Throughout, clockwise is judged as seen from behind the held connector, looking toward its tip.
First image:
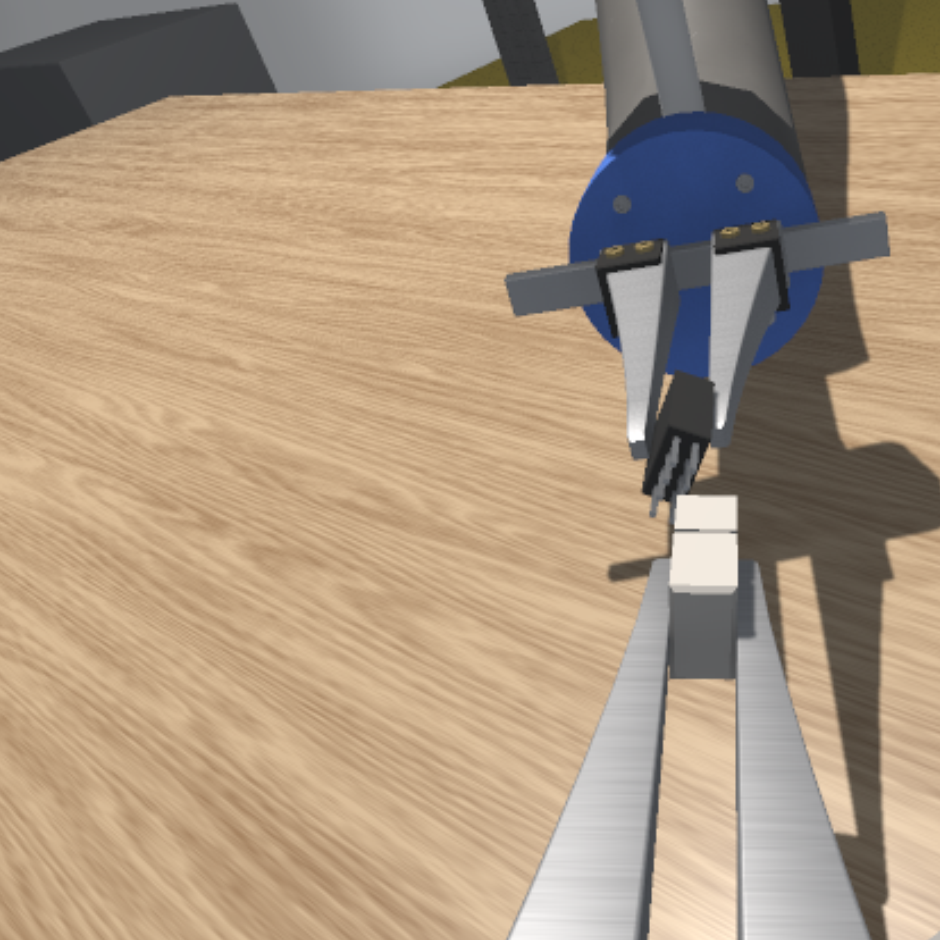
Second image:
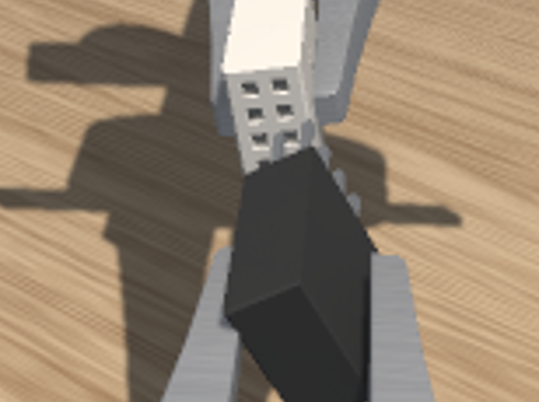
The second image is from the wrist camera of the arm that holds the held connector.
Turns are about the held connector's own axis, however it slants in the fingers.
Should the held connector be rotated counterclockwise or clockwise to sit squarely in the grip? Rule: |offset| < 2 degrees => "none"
clockwise
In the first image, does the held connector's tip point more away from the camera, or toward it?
toward
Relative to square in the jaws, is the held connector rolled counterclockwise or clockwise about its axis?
counterclockwise
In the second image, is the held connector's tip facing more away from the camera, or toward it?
away
